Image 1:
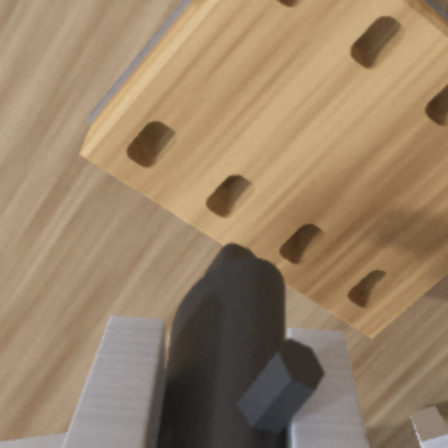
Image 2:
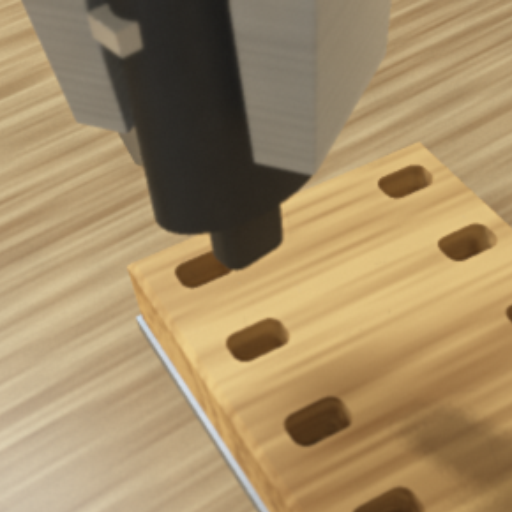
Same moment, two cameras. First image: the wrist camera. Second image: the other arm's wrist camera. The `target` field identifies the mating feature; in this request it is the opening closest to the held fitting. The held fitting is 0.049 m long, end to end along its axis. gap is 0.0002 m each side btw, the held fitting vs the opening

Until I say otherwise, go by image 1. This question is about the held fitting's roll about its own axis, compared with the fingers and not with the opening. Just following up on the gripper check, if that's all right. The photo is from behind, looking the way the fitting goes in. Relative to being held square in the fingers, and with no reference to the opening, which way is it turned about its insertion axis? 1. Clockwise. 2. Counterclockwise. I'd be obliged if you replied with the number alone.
1
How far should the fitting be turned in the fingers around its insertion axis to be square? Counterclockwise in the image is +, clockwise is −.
26°
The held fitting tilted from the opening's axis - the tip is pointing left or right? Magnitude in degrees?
right, 2°
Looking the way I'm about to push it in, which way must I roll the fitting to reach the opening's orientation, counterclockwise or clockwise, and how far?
Clockwise, 10°.
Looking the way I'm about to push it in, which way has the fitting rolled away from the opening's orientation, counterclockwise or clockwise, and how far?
Counterclockwise, 10°.
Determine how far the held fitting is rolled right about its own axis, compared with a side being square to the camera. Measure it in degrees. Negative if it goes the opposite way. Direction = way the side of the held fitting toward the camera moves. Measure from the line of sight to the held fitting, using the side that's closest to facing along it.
+26
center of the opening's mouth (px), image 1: (230, 196)
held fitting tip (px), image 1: (230, 265)
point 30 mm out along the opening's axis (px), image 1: (229, 310)
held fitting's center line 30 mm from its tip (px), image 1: (220, 428)
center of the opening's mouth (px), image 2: (257, 339)
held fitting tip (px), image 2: (248, 247)
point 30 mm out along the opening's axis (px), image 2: (242, 190)
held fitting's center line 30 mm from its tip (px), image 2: (218, 32)
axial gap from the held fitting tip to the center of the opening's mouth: 20.1 mm
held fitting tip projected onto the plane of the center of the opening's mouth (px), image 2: (258, 339)
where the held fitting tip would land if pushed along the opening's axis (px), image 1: (230, 196)
